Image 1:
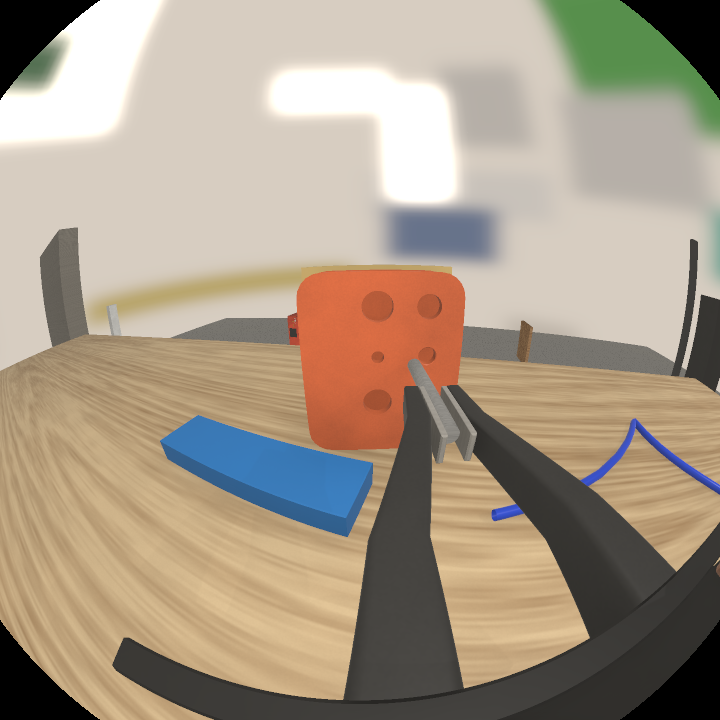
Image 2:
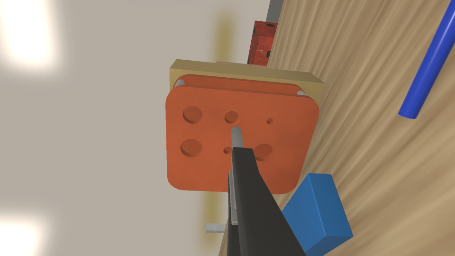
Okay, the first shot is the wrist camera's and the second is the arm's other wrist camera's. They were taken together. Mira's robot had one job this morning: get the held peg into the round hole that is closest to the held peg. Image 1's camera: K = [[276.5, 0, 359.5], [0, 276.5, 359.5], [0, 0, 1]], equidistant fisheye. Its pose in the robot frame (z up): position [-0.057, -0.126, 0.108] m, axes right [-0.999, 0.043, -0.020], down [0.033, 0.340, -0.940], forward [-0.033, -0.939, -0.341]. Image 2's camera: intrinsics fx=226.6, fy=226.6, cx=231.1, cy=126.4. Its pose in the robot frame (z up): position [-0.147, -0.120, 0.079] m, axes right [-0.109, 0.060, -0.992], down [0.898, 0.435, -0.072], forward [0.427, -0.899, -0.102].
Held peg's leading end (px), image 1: (414, 365)
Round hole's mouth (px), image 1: (427, 356)
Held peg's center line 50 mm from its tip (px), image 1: (443, 422)
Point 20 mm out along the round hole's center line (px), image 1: (438, 372)
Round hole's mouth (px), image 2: (231, 118)
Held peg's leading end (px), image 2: (236, 130)
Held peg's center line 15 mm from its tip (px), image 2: (237, 144)
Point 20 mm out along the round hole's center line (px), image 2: (234, 134)
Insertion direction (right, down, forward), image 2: [-0.06, -0.46, 0.88]
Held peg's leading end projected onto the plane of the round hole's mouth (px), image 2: (235, 128)
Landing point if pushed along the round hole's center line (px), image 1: (412, 362)

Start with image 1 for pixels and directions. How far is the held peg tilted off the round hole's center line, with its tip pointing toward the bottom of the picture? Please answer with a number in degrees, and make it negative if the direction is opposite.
1

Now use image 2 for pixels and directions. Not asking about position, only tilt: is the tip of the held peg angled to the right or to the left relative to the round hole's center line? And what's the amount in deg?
Right, 1 degree
